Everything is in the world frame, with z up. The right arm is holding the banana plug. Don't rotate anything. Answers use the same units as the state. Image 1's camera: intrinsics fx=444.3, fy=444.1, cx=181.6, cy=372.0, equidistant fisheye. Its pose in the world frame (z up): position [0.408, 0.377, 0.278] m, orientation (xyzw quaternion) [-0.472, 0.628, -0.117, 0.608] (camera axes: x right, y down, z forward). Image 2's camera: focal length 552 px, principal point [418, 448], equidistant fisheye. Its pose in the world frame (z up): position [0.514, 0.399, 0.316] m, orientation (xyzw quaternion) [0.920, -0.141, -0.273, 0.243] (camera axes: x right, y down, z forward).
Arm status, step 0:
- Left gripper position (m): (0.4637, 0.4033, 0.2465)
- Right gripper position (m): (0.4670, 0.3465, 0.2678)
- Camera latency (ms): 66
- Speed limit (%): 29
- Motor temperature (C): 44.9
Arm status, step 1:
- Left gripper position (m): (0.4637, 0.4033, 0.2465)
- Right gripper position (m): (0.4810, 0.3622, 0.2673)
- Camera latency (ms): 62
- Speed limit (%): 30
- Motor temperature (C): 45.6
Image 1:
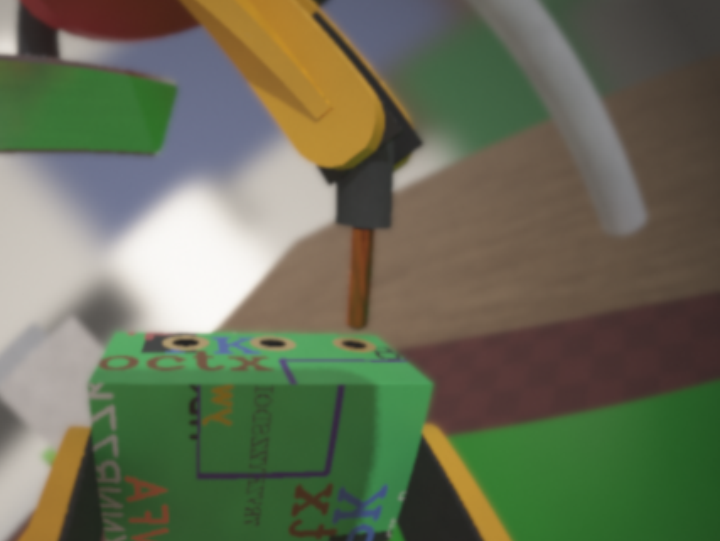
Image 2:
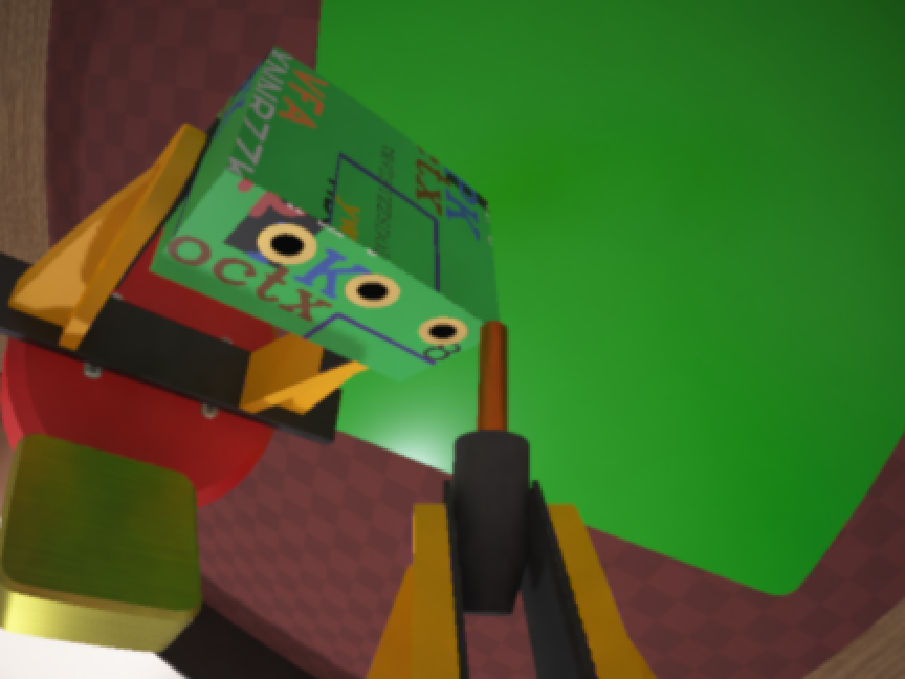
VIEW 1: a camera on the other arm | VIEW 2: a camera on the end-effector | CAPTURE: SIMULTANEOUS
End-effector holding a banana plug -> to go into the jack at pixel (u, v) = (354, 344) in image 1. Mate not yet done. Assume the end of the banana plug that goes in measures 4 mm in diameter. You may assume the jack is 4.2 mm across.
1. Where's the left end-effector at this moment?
(0.4637, 0.4033, 0.2465)
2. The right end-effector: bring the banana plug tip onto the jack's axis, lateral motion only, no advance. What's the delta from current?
(-0.0074, 0.0008, 0.0016)
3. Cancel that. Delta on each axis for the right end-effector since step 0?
(0.0140, 0.0157, -0.0005)
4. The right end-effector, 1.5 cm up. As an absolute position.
(0.4810, 0.3622, 0.2823)
